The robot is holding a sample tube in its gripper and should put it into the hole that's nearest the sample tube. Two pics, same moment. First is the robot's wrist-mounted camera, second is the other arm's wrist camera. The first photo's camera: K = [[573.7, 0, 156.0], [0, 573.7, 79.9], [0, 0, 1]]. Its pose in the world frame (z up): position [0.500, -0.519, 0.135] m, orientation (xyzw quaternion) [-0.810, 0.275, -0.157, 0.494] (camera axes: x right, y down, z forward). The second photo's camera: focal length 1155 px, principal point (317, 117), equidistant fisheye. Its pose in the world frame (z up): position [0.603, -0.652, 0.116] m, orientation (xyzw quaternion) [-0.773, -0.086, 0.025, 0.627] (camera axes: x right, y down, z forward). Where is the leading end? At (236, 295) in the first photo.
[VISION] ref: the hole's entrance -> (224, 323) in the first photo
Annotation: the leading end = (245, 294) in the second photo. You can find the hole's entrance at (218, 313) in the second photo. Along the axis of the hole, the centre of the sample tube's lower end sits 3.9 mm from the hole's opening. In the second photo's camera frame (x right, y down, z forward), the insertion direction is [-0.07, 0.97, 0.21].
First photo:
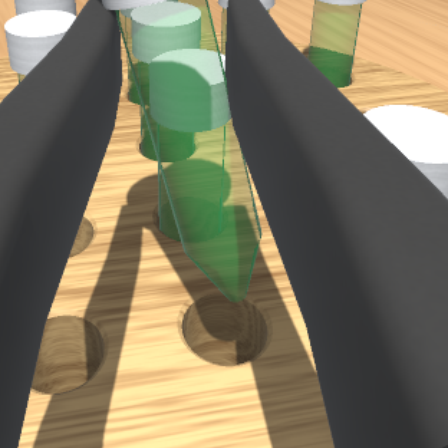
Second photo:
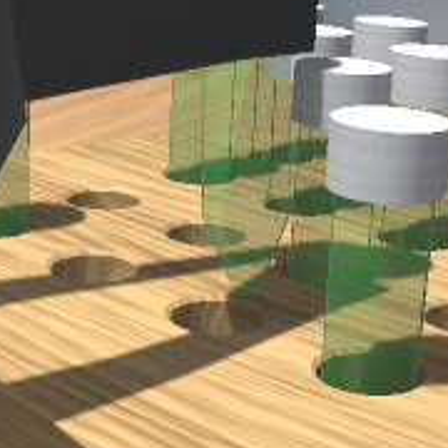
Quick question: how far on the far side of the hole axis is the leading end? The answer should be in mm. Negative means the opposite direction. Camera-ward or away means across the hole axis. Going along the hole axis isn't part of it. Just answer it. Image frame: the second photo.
0.4
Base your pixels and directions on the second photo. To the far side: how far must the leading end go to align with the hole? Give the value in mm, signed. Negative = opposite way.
-0.4
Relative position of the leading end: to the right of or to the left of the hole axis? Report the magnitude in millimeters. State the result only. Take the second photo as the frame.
Right, 4.8 mm
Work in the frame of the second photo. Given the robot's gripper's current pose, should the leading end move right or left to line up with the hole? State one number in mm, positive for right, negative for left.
-4.8
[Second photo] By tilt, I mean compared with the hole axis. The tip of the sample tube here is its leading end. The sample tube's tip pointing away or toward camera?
toward
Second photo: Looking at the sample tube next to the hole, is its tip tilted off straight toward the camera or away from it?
Its tip is tilted off toward the camera.
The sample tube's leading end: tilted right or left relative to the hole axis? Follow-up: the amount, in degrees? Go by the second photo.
Right, 3 deg
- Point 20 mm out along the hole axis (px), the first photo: (228, 250)
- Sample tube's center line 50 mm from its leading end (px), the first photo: (179, 74)
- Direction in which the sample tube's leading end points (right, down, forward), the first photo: [0.25, 0.91, 0.31]
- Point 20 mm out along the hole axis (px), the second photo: (223, 209)
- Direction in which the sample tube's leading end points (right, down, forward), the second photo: [-0.01, 1.00, -0.06]
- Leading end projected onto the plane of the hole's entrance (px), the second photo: (244, 314)
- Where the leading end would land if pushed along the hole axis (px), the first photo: (236, 308)
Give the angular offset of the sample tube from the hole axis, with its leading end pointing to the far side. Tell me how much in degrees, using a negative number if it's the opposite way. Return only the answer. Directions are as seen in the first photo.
-6
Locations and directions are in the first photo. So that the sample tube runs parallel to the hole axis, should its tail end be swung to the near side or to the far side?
Near side
